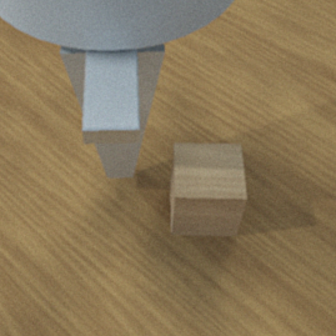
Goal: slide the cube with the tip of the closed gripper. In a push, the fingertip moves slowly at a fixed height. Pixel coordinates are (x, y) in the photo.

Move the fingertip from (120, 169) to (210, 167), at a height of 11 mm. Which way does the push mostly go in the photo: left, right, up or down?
right

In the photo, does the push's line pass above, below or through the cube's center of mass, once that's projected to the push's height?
Above it

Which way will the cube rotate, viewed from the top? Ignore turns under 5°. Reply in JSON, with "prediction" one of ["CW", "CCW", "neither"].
{"prediction": "CW"}
